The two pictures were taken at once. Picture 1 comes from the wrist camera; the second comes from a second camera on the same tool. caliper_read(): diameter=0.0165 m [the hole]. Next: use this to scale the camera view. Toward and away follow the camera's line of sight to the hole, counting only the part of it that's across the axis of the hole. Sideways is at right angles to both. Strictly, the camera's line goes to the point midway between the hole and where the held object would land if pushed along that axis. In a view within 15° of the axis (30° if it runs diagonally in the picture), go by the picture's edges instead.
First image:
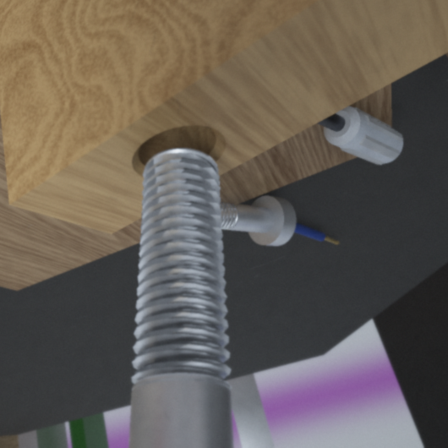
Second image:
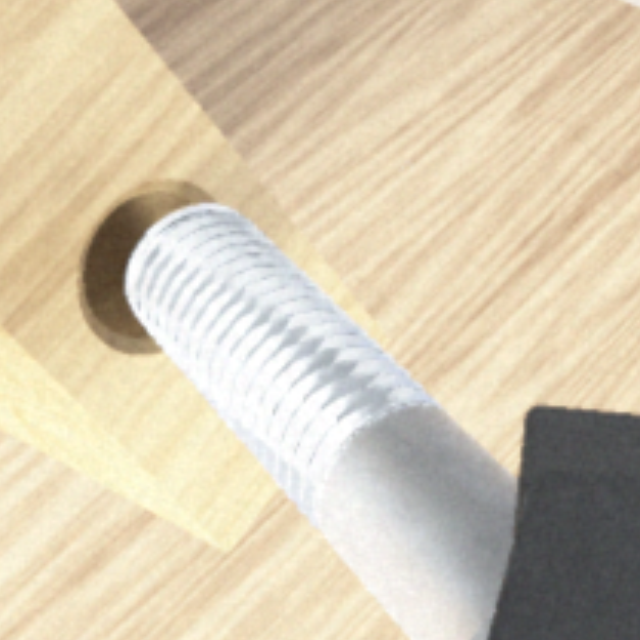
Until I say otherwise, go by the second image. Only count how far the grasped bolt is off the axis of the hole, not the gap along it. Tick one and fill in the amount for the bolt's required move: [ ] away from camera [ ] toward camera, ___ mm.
Toward camera, 2.5 mm

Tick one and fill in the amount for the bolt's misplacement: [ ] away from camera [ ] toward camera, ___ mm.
Away from camera, 2.5 mm

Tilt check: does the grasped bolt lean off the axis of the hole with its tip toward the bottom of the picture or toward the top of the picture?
Up

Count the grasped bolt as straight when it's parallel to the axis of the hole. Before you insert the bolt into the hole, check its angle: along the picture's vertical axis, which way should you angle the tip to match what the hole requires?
Down
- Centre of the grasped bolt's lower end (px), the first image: (181, 171)
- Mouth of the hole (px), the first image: (179, 155)
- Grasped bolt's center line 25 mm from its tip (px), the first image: (181, 279)
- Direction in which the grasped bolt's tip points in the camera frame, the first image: [0.00, -0.84, 0.55]
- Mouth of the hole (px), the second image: (157, 267)
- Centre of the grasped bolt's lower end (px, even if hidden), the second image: (190, 264)
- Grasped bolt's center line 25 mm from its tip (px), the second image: (294, 375)
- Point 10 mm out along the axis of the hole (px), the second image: (208, 285)
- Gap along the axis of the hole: 2.1 mm
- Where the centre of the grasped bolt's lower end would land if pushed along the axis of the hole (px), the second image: (180, 260)
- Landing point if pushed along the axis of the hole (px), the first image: (179, 162)
